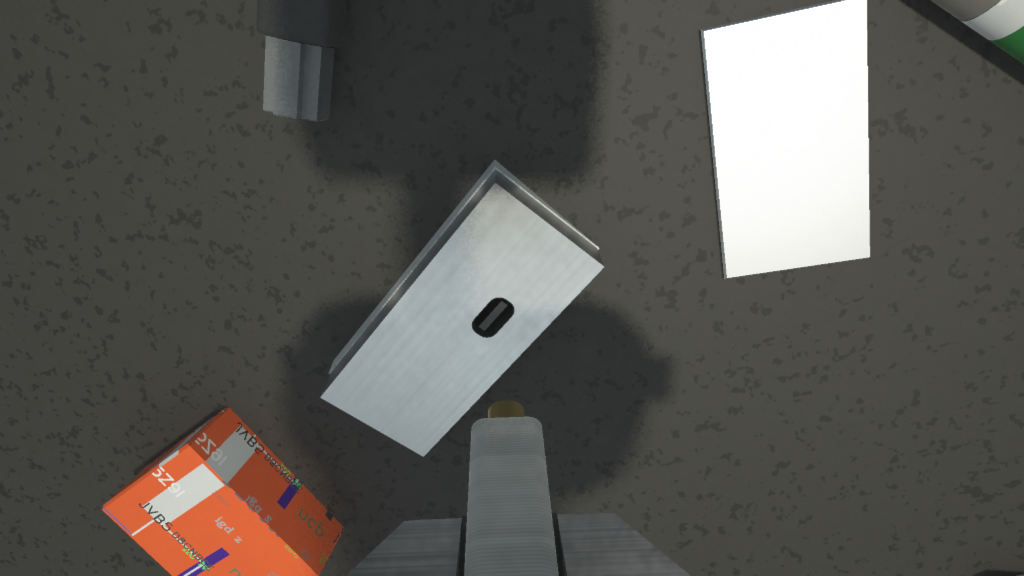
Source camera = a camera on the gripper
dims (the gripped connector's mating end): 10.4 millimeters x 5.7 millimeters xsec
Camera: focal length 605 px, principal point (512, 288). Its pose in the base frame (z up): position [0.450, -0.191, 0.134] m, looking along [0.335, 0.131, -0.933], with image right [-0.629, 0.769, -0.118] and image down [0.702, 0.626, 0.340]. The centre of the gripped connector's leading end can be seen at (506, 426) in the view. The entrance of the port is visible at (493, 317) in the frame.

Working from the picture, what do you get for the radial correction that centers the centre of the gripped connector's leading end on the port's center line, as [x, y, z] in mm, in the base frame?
[3.8, 0.0, 0.0]
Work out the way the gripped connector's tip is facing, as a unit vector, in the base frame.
[0.01, -0.18, -0.98]
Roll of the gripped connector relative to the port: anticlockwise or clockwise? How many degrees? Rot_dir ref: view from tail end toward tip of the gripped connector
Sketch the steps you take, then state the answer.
Across its tip, its midline runs from (488, 426) to (524, 425)
Matched to the port, that would run from (492, 417) to (520, 434)
So it's rolled about 40° anticlockwise
Answer: Anticlockwise, 40°
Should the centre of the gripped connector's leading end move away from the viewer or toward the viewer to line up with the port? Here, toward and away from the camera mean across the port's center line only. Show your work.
Tip at (506, 426), port at (493, 317)
Gap along the axis ≈ 40.2 mm
Pushed straight in, it lands at (503, 306)
Its miss has a component of 11.7 px toward the viewer
Scale that way ≈ 4.0 px/mm
Offset = 11.7 / 4.0 = 2.9 mm
Answer: Away
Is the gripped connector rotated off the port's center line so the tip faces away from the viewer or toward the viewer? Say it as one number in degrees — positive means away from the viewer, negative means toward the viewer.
0
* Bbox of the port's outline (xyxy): [471, 297, 514, 337]
